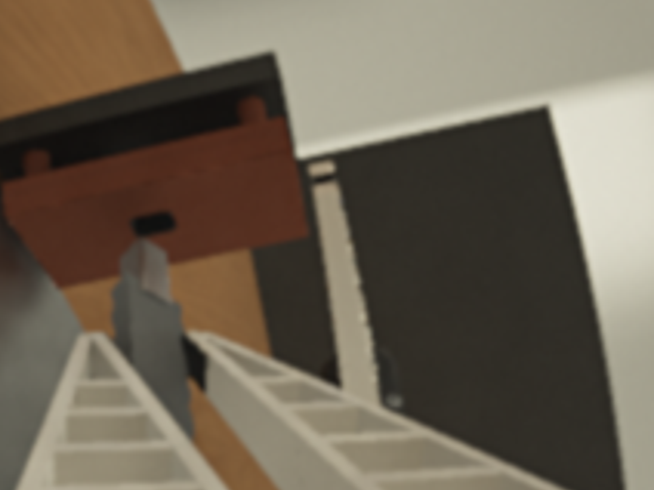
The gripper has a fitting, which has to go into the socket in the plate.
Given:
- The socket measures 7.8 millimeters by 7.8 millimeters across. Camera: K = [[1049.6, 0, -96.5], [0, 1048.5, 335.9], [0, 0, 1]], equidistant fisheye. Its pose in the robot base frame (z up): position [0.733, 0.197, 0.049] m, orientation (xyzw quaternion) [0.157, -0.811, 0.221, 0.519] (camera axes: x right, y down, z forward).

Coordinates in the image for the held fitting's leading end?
(142, 248)
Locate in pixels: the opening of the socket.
(153, 224)
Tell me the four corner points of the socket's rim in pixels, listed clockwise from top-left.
(128, 219), (169, 210), (177, 229), (138, 238)
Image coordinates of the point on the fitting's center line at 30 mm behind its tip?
(150, 356)
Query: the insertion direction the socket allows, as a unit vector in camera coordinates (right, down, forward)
[-0.03, -0.91, 0.42]
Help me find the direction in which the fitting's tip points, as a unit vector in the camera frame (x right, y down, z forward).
[0.13, -0.65, 0.75]
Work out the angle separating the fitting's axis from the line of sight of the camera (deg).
36 deg
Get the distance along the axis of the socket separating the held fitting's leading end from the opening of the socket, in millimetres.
4.6 mm
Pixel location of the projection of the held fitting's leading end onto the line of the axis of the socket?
(156, 245)
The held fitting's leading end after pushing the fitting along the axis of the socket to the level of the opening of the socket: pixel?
(139, 227)
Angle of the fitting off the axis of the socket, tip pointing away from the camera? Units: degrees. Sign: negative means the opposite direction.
26
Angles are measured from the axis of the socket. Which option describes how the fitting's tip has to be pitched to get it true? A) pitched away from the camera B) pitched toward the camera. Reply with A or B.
B
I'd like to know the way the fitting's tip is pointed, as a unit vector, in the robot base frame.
[-0.32, -0.95, -0.02]
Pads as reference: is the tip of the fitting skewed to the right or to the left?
Right
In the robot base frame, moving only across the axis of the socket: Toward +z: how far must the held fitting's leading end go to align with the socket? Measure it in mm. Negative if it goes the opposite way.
2.7
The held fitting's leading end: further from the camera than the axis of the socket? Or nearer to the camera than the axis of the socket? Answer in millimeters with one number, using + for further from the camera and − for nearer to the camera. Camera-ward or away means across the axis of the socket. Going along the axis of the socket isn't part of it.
0.3
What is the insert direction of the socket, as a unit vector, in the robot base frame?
[0.13, -0.99, 0.00]
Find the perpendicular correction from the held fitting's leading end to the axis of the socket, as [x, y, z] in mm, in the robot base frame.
[0.0, 0.0, 2.7]
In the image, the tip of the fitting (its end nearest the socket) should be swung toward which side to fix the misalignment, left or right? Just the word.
left
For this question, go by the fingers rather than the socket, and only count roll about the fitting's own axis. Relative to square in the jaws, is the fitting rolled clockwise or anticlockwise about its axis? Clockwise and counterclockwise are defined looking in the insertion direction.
Clockwise
